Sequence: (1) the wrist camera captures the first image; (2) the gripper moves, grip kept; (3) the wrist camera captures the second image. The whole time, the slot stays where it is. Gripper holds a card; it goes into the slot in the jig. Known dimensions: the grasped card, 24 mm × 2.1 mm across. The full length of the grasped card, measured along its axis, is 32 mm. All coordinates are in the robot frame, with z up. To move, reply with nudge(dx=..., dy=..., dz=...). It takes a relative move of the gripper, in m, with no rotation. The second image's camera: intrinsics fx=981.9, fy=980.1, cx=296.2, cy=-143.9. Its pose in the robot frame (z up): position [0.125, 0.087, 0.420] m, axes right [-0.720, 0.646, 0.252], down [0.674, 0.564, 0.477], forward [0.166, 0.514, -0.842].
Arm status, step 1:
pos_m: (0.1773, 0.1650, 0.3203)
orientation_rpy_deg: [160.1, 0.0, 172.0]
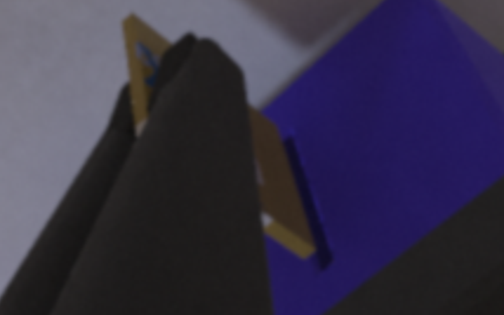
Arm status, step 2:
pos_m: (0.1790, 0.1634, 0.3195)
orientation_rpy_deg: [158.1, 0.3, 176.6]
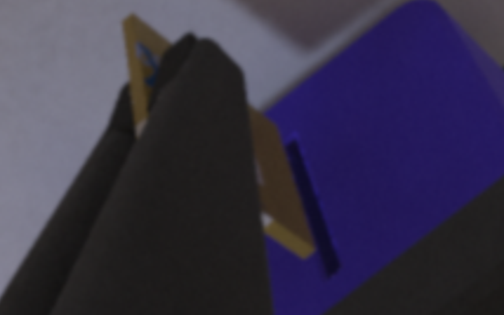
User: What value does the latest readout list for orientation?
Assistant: [158.1, 0.3, 176.6]
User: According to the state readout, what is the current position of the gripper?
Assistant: (0.1790, 0.1634, 0.3195)
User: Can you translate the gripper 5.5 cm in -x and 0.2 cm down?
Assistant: nudge(dx=-0.0550, dy=0.0000, dz=-0.0020)
